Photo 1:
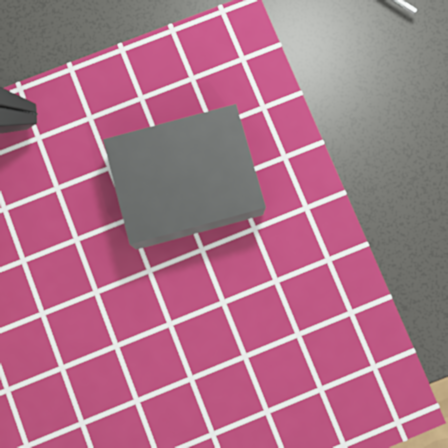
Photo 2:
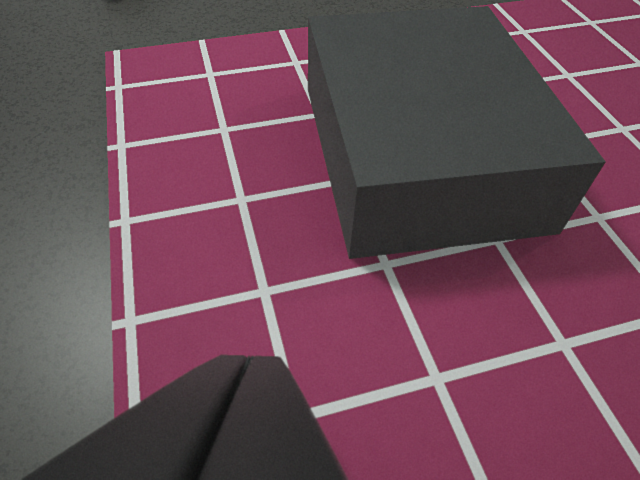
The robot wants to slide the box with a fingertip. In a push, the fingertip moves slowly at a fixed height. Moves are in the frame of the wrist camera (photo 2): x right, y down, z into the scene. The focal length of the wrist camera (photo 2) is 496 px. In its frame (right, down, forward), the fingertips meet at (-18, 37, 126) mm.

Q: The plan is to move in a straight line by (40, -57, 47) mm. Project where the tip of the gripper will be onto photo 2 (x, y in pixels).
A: (383, 181)

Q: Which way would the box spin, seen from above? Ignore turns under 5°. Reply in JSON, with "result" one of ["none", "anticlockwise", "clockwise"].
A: {"result": "none"}
